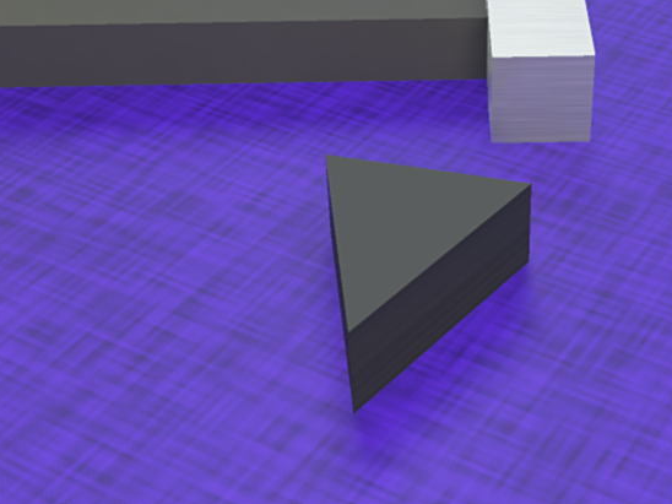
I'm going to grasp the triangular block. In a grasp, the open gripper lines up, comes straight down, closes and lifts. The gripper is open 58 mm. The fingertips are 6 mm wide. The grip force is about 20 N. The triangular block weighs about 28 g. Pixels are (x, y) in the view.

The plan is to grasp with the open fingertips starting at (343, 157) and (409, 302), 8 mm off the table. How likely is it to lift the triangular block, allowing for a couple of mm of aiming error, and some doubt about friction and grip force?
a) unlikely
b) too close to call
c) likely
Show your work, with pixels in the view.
Way in: a finger hits the triangular block at (399, 259).
Answer: a
